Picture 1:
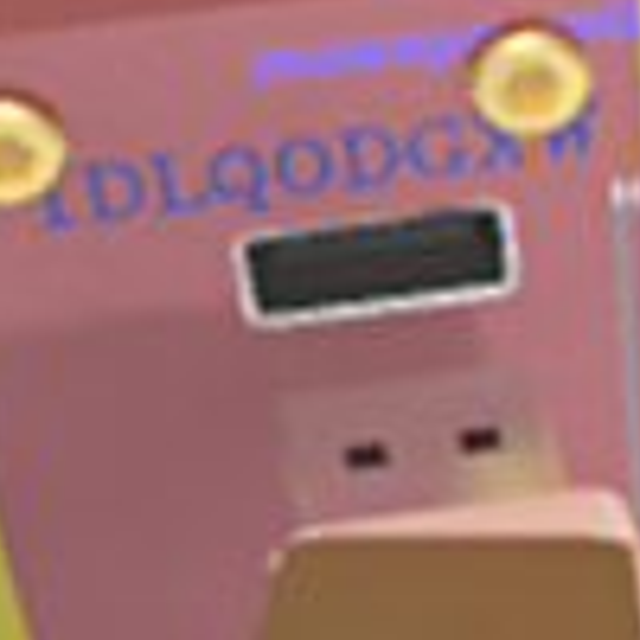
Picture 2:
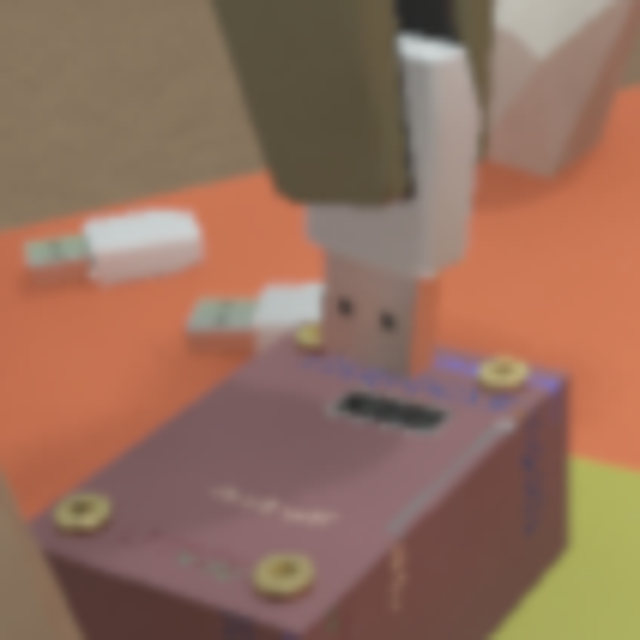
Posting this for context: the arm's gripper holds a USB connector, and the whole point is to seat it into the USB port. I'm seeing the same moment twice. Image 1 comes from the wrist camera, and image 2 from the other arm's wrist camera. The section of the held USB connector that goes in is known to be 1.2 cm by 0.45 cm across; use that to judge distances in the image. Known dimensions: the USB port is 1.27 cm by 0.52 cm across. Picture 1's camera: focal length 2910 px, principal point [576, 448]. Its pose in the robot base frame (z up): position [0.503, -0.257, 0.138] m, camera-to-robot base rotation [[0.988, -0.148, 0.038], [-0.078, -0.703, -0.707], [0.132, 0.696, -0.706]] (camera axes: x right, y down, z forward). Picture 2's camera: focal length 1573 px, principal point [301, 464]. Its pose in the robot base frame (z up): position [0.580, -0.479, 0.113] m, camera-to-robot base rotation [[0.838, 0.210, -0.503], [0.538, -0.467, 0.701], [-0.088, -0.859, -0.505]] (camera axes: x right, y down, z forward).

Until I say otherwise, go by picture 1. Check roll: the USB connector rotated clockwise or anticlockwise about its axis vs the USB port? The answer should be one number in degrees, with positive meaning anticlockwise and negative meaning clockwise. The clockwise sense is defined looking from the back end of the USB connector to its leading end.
-4.5

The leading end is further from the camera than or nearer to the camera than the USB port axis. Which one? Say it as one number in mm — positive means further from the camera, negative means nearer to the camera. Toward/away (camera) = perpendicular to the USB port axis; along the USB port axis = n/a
3

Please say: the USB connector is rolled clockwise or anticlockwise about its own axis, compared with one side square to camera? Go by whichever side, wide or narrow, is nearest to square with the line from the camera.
clockwise

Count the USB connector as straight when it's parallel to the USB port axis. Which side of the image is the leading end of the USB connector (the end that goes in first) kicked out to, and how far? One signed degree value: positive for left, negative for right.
5.5°

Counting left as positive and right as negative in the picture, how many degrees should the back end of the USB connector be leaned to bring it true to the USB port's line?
5.5°

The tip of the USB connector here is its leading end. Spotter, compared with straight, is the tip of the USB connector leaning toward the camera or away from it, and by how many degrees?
Away from the camera, 5.9°

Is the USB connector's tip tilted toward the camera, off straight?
No.
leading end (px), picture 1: [403, 413]
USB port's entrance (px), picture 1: [377, 263]
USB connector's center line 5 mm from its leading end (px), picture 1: [422, 477]
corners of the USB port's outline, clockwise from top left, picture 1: [240, 240], [501, 205], [509, 285], [255, 319]
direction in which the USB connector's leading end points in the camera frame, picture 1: [-0.22, -0.61, 0.77]
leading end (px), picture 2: [375, 358]
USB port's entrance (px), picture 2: [390, 411]
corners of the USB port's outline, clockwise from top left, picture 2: [328, 410], [353, 390], [453, 412], [429, 434]
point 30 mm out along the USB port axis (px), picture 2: [372, 147]
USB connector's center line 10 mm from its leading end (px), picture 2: [382, 269]
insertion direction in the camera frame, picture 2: [0.09, 0.86, 0.50]
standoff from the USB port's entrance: 8 mm
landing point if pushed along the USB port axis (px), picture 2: [379, 423]
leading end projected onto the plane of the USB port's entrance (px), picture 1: [389, 304]

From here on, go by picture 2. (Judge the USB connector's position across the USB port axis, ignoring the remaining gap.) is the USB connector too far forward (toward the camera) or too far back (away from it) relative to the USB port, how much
too far forward, 2 mm

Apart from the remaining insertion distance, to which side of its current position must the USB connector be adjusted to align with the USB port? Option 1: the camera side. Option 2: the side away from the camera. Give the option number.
2
